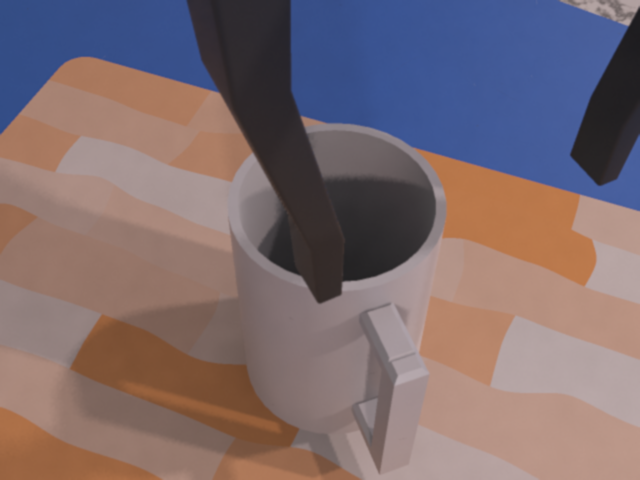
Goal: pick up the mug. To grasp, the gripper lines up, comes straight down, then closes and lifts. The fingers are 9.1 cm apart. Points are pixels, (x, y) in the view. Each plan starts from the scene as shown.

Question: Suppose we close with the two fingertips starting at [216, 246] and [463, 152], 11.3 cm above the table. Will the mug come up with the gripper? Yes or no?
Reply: No

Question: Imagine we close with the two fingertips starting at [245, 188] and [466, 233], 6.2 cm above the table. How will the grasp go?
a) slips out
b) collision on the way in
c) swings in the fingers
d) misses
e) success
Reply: a

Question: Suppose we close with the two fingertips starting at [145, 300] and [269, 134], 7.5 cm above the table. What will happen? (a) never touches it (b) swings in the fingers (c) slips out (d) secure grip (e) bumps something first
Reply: a
